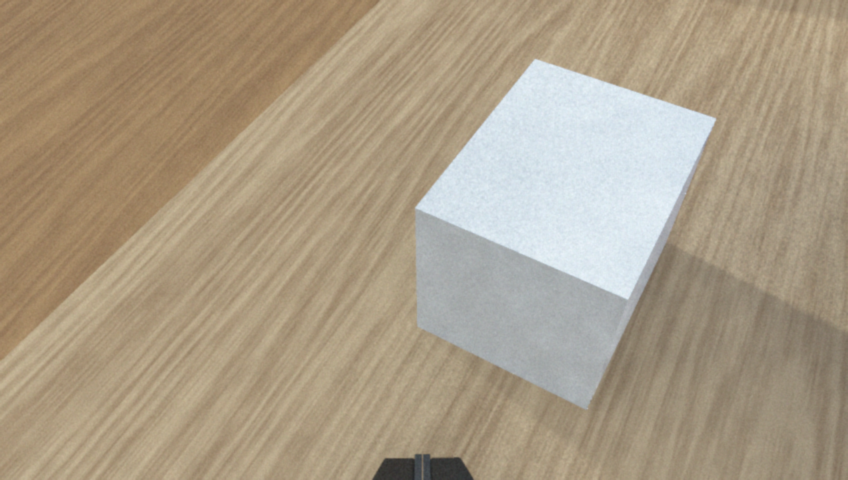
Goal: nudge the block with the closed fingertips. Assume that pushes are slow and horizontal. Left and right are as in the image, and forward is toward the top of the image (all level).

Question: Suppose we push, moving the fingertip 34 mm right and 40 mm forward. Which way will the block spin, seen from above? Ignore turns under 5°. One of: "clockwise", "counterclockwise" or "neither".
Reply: counterclockwise
